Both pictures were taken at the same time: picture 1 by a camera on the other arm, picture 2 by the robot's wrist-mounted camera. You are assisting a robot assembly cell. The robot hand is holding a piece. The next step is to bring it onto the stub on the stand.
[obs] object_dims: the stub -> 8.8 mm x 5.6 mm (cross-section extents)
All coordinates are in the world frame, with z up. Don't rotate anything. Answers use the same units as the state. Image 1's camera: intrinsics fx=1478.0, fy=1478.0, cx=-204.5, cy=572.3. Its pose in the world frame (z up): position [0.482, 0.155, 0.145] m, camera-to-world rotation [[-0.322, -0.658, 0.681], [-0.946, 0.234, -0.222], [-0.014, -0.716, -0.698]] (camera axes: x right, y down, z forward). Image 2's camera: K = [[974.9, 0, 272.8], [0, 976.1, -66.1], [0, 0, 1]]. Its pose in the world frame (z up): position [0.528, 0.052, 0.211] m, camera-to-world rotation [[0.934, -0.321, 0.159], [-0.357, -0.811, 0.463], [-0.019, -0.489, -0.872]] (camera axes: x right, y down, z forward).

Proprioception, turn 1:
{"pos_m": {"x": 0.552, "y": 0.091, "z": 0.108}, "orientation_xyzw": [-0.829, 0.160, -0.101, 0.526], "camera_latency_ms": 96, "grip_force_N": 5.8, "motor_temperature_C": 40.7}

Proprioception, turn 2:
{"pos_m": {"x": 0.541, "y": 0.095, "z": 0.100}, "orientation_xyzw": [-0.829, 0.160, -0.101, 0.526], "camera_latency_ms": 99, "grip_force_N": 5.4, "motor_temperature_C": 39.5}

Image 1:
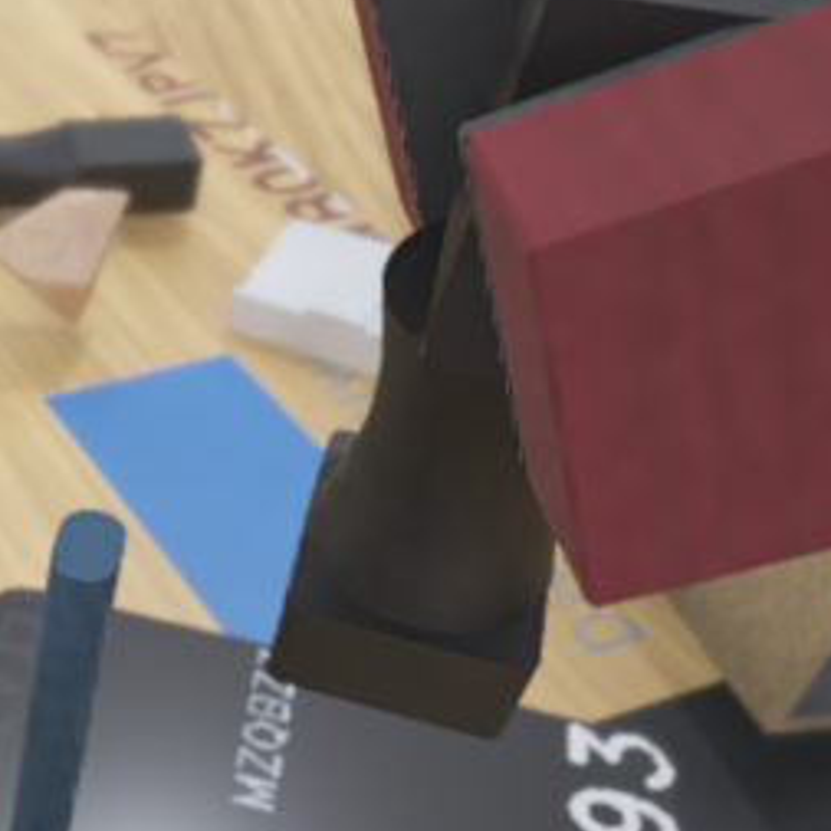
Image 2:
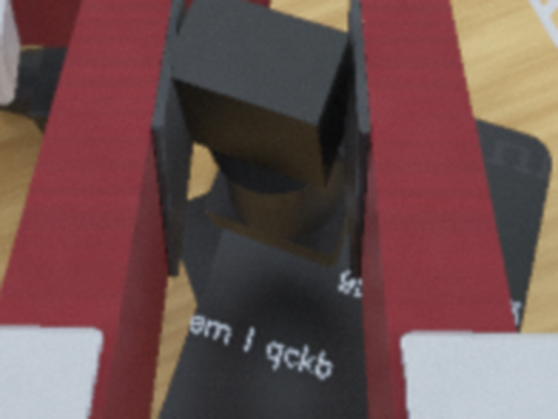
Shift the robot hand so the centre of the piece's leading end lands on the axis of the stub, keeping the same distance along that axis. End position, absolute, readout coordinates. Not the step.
{"x": 0.558, "y": 0.112, "z": 0.100}
